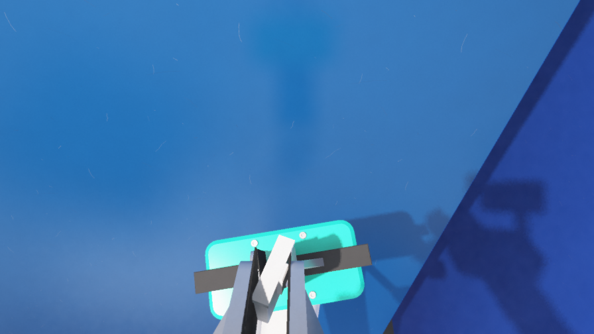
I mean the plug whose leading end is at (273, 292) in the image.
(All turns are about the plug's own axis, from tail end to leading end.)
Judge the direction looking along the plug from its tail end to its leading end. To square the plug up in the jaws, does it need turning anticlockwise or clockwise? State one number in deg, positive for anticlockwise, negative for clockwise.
+20
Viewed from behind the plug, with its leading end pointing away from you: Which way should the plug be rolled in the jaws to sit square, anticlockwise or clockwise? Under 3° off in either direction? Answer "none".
anticlockwise
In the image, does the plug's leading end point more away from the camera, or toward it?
away
